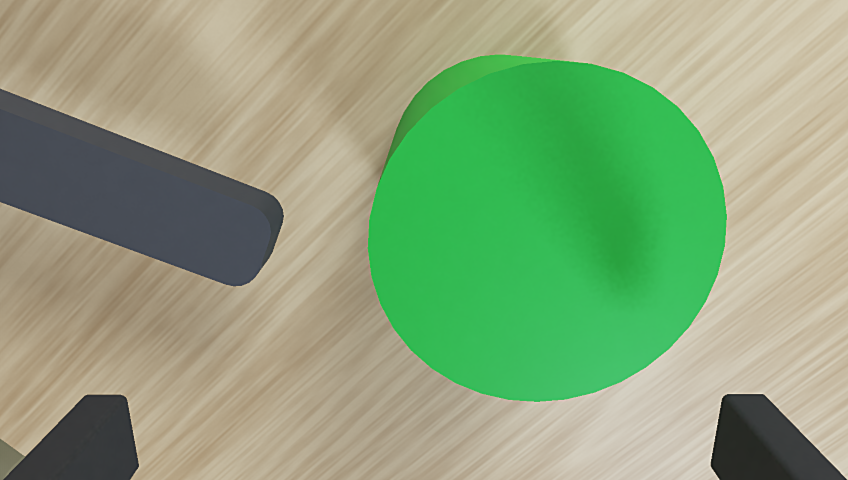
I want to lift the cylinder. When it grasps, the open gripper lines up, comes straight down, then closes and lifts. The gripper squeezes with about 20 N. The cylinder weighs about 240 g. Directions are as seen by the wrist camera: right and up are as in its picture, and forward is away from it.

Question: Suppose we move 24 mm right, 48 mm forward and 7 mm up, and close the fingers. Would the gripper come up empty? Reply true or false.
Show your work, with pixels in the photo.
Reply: Open fingertips: [329, 338] and [719, 337]
Their height above the table: 53 mm
Way in: clear.
The fingers overlap it by 27 mm from their tips.
They only catch its edge, so the first finger pushes it aside.
Answer: true
